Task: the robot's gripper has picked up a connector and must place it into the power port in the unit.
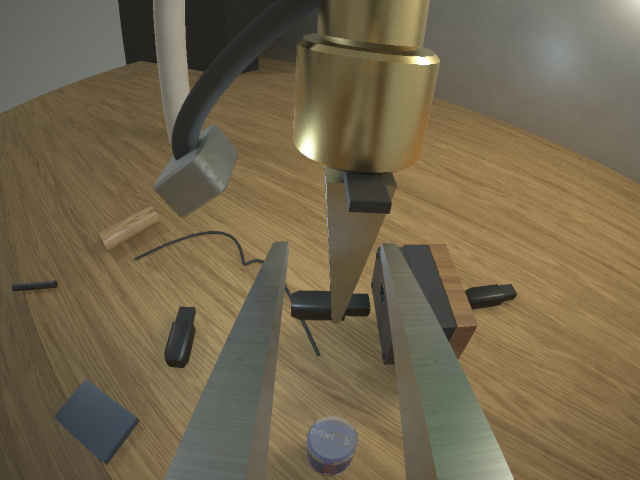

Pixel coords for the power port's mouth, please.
(382, 294)

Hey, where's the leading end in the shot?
(368, 306)

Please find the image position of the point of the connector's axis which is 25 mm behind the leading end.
(334, 305)

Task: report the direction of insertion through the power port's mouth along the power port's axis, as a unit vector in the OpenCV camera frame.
[1.00, 0.00, 0.04]

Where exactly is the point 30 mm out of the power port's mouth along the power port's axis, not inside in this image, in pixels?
(340, 294)

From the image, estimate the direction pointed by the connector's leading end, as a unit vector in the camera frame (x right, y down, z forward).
[1.00, 0.03, 0.05]

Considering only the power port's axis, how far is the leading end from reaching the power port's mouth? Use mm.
9.0 mm

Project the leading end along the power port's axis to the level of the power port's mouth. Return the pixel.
(380, 305)

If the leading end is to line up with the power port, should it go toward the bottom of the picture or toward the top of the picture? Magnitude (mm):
8.4 mm up

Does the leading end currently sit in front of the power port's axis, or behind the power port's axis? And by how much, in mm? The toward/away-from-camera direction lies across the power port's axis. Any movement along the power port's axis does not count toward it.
Can't tell exactly from this view: somewhere between 3.0 mm behind and 18.0 mm behind. A closer look or another angle would help.

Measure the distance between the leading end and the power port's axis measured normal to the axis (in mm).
10.4
